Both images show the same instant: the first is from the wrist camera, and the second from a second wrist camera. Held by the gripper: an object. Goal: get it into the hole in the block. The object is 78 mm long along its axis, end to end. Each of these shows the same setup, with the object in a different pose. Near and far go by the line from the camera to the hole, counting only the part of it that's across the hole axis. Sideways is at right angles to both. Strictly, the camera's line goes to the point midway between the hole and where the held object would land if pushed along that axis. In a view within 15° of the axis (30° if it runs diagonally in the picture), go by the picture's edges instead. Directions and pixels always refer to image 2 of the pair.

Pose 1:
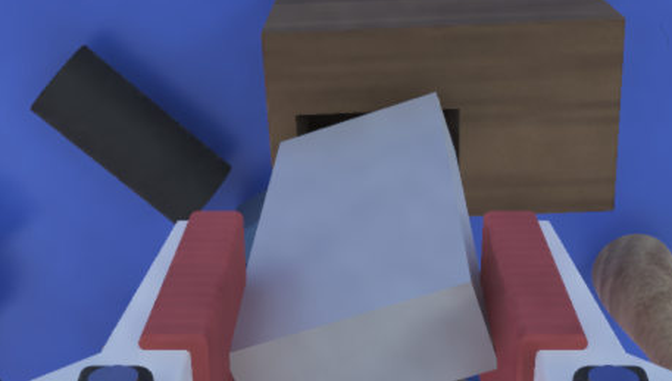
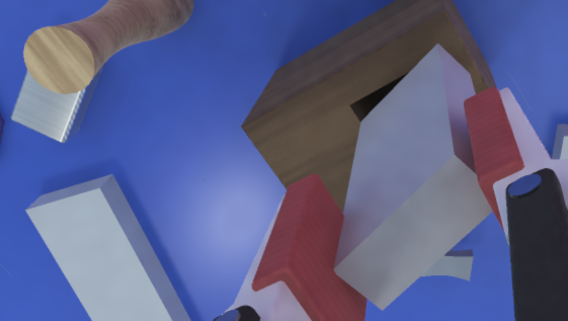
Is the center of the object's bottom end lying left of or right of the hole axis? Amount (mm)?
right, 1.9 mm

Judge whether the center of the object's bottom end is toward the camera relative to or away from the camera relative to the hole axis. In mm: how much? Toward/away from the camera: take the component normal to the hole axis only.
toward, 0.8 mm

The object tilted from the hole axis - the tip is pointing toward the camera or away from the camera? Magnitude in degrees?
away, 1 deg

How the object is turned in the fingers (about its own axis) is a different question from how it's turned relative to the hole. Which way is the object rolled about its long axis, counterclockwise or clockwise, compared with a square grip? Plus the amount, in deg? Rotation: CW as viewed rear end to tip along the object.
counterclockwise, 19 deg

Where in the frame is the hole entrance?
(408, 97)

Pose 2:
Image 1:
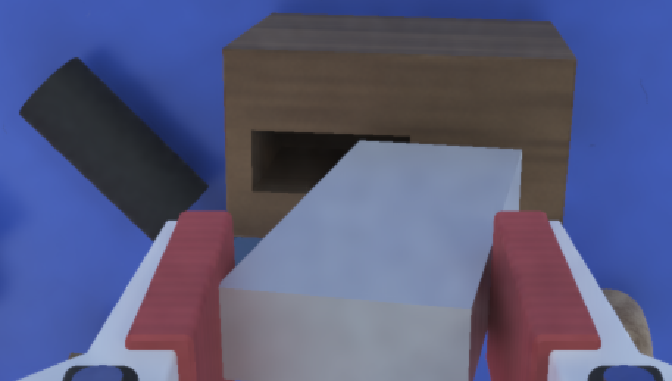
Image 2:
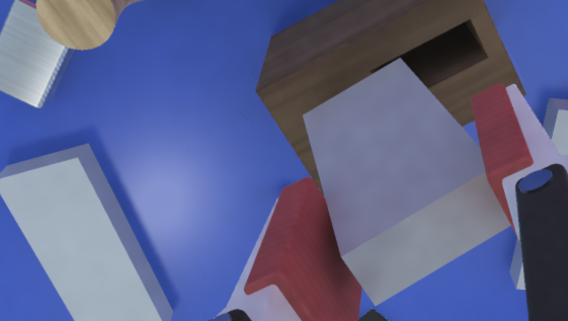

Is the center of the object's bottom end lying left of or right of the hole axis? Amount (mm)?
left, 20.7 mm

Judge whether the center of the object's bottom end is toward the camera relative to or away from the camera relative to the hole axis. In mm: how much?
away, 4.9 mm

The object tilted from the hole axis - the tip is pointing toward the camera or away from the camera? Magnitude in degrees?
away, 2 deg

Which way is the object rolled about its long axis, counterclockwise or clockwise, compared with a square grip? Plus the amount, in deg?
0 deg

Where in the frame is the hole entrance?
(429, 64)

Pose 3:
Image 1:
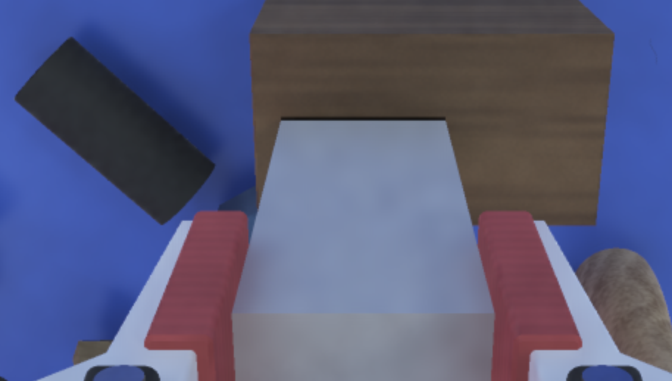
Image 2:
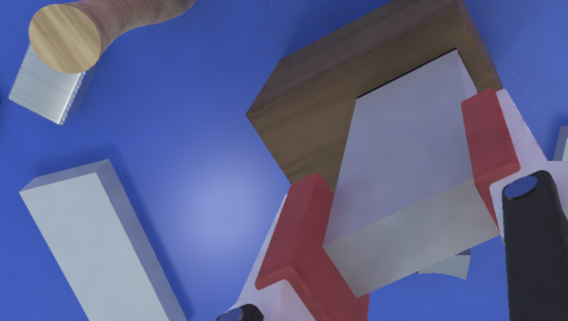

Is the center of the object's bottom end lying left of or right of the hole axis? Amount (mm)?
0.0 mm

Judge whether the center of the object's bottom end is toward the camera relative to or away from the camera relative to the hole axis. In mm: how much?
0.0 mm

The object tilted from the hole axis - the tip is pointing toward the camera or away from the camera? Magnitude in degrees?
0 deg

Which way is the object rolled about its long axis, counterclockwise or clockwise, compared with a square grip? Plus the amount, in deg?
0 deg

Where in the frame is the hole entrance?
(416, 91)

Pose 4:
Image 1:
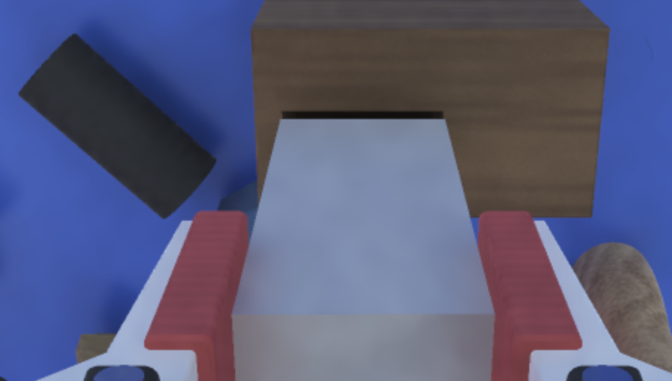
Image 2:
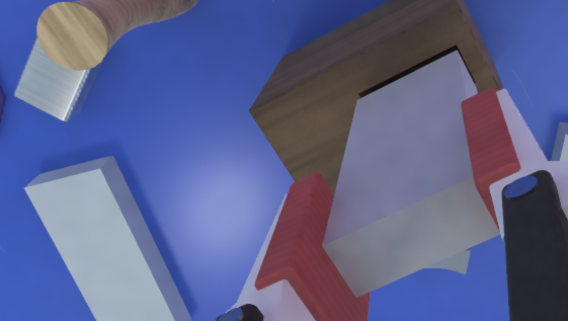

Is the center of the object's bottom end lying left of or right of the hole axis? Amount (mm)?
0.0 mm

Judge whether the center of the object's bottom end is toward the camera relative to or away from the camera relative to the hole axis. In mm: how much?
0.0 mm

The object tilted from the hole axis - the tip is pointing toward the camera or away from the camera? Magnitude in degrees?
0 deg

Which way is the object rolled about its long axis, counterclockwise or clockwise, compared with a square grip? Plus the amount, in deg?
0 deg

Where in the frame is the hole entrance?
(416, 88)

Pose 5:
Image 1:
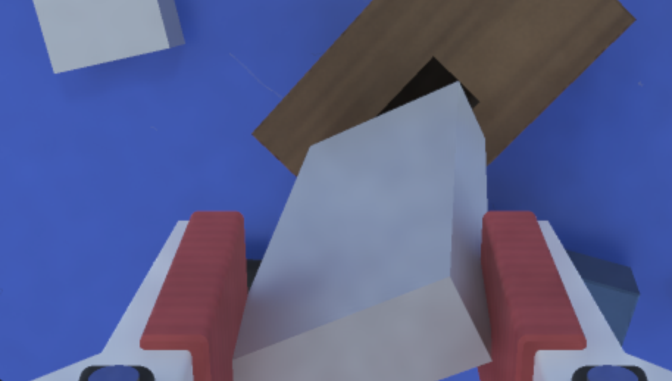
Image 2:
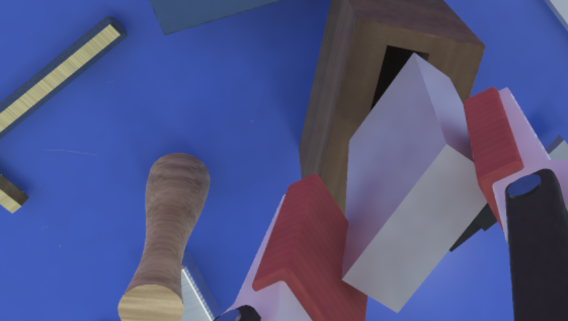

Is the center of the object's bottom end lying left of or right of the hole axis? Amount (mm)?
0.0 mm

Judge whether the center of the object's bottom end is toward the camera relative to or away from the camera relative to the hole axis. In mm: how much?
0.0 mm

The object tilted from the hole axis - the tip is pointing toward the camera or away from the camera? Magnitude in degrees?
away, 9 deg

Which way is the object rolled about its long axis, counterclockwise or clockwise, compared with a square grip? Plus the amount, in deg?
counterclockwise, 26 deg

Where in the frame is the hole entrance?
(394, 100)
